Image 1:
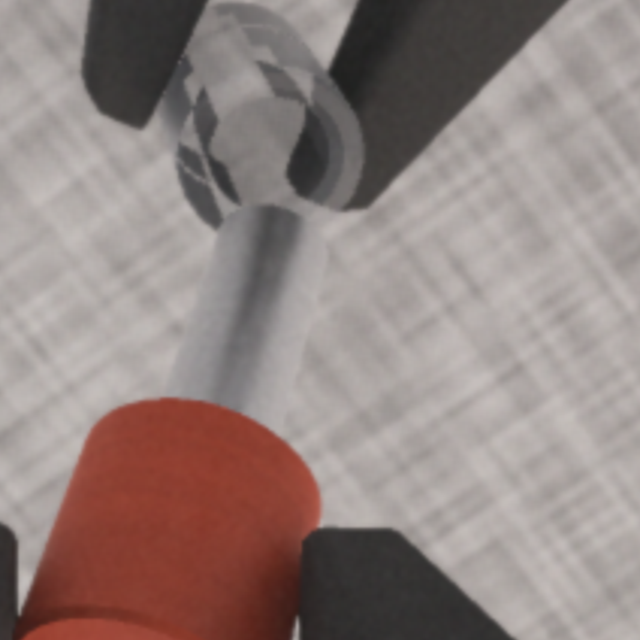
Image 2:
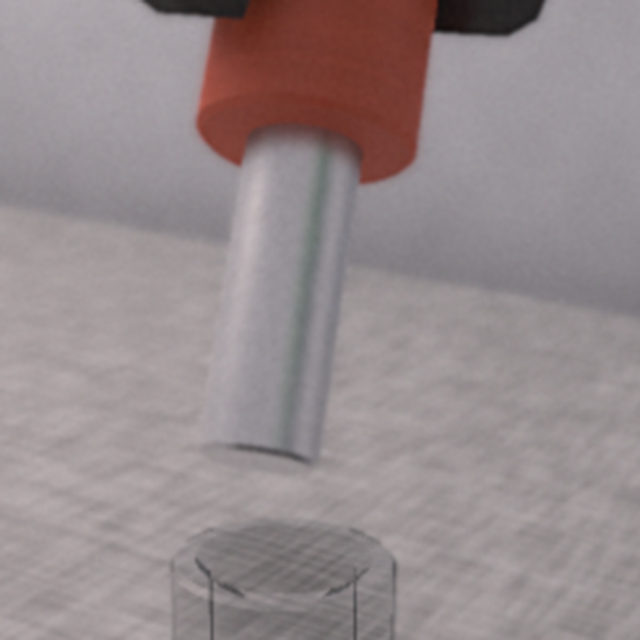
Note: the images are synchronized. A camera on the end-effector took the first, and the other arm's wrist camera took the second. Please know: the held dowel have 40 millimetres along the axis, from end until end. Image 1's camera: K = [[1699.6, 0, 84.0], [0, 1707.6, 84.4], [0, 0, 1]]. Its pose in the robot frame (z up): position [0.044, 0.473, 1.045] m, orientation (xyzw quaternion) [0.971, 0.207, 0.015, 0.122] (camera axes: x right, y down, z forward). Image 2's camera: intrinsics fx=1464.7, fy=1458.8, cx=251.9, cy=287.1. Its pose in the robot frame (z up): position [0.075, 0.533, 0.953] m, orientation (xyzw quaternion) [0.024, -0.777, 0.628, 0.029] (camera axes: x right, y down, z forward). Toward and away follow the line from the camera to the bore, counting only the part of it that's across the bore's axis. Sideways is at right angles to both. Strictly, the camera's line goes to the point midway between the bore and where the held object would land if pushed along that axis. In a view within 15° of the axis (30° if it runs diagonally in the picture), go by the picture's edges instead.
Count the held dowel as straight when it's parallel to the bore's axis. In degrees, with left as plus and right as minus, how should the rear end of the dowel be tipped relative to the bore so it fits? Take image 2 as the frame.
+8.2°
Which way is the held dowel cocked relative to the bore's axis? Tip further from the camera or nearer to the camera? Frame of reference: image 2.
Nearer
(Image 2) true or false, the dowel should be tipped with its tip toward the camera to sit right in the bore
false
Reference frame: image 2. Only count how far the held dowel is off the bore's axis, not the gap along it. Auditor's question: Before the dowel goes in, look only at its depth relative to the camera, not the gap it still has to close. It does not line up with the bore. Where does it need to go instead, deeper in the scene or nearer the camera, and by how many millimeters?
Nearer the camera, 4.9 mm
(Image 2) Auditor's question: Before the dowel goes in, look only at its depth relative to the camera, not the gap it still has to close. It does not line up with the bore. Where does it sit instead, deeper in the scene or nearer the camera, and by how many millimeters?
Deeper in the scene, 4.9 mm
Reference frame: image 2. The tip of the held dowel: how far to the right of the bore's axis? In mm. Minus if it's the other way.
-1.8
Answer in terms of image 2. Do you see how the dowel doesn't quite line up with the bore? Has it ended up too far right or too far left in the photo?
It's ended up too far left.
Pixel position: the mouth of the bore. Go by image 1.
(271, 158)
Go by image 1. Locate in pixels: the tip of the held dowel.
(273, 243)
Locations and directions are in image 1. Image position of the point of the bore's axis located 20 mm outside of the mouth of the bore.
(317, 251)
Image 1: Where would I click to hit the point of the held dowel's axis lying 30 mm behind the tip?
(177, 560)
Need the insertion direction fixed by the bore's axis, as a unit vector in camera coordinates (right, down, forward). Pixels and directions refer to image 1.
[-0.05, -0.27, 0.96]
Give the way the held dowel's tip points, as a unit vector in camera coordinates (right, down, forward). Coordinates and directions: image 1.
[0.29, -0.60, 0.75]
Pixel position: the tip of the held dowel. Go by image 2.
(257, 462)
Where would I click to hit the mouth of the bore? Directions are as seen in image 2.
(283, 557)
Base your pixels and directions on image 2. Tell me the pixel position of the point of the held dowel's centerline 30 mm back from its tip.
(317, 63)
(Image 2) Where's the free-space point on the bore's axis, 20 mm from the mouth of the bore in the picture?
(284, 257)
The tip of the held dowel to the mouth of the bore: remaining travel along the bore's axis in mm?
4.8 mm
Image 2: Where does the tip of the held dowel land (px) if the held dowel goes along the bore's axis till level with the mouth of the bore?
(256, 529)
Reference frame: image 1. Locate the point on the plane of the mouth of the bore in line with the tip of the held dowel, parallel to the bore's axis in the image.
(263, 221)
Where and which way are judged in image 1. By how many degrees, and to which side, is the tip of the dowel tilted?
27.1° to the right
